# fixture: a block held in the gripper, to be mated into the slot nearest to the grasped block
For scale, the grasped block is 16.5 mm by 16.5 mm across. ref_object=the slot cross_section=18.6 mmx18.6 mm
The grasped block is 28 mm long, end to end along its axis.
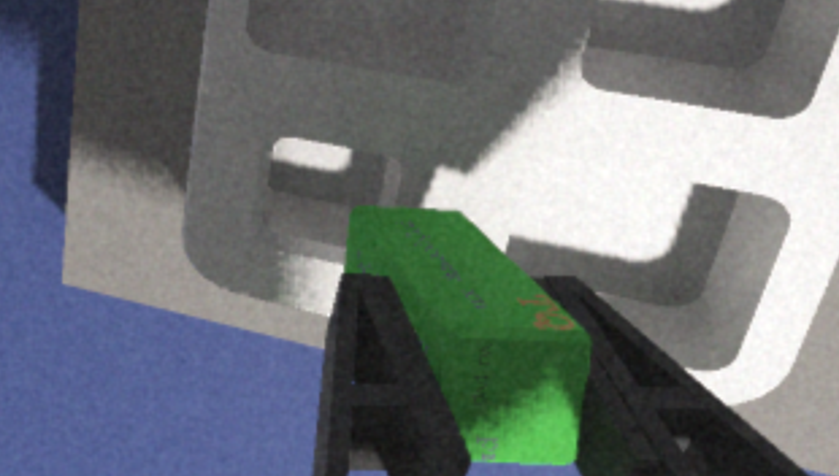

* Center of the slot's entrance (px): (330, 203)
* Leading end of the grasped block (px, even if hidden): (399, 259)
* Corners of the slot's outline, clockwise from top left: (275, 141), (406, 167), (385, 265), (260, 237)
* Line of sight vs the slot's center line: 39 deg
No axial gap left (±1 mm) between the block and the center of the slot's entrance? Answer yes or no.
No
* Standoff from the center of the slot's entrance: 8.9 mm
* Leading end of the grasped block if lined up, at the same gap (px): (333, 244)
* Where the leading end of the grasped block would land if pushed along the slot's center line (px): (392, 216)
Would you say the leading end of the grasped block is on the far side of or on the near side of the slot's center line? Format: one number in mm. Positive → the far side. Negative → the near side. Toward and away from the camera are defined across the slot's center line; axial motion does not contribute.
2.1
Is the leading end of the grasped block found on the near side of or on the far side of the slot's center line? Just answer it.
Far side
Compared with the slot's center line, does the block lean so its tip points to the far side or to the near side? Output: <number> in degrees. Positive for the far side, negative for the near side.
10
